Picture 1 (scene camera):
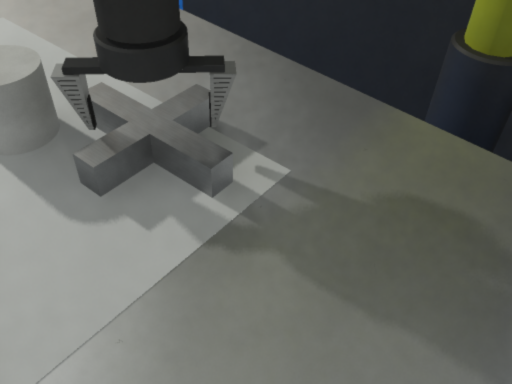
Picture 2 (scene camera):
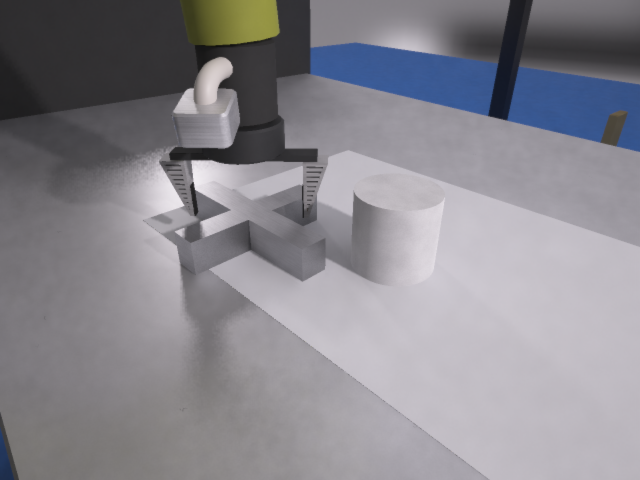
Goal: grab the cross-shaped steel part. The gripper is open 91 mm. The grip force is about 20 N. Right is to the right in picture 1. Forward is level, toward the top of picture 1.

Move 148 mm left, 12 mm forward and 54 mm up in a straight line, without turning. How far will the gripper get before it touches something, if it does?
About 37 mm
